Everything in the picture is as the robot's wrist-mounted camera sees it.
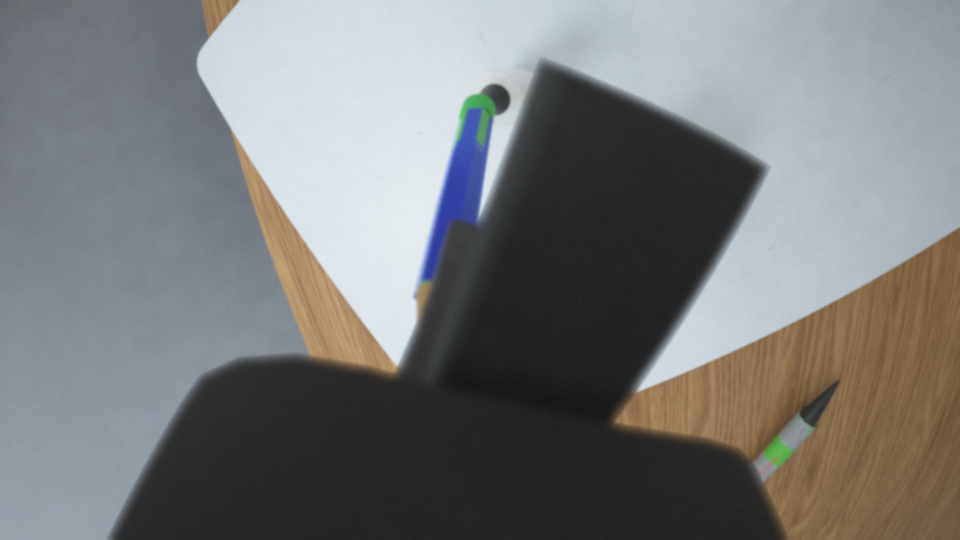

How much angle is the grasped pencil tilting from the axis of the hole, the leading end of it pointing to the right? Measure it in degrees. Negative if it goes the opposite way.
-8
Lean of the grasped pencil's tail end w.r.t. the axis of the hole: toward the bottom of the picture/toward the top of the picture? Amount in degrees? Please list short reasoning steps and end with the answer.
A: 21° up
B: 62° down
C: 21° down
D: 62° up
Leading end at [478, 107]
50 mm back along its center line: [457, 209]
If it were straight, that would be at [417, 128]
The difference has a component of 84.9 px toward the bottom of the picture
At about 4.7 px/mm, that's 84.9 / 4.7 = 18.1 mm
Its tail end leans asin(18.1 / 50) = 21° that way, so its leading end points toward the top of the picture
Answer: C
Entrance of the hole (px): [494, 99]
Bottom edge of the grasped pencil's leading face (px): [479, 118]
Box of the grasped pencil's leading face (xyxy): [465, 95, 492, 118]
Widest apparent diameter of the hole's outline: 33 px
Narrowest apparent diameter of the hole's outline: 32 px
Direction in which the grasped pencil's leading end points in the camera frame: [0.08, -0.71, 0.70]
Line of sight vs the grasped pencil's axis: 27°
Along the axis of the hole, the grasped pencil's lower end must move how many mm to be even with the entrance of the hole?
Hard to tell from nearly end-on: about 0 to 12 mm. A look from the side would settle it.
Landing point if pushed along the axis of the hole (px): [485, 105]
